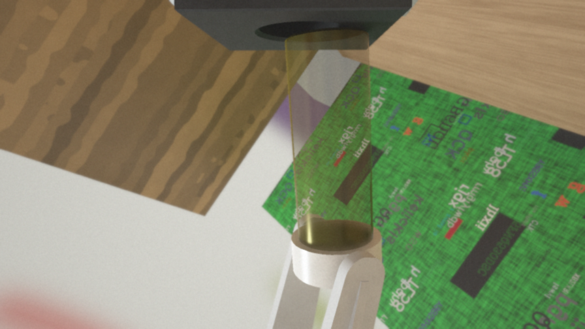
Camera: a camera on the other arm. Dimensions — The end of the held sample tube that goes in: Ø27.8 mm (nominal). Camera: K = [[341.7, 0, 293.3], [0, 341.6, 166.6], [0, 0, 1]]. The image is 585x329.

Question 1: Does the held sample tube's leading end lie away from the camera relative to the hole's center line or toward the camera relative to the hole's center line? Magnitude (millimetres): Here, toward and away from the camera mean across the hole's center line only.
2 mm toward
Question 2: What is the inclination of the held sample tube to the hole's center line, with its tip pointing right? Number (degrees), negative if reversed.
-3.8
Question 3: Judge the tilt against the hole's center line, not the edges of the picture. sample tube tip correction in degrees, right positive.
3.8
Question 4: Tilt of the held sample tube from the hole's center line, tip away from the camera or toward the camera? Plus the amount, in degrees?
1.4 degrees toward
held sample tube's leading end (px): (326, 35)
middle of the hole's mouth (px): (305, 33)
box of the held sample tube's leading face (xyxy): [288, 27, 364, 42]
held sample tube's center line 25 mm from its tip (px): (329, 111)
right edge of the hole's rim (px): (352, 32)
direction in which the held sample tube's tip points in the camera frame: [-0.07, -0.98, -0.19]
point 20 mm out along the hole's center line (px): (305, 93)
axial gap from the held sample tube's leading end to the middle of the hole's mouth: 1 mm
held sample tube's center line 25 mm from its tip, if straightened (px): (324, 111)
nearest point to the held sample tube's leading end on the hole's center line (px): (305, 36)
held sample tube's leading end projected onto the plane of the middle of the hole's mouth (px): (326, 32)
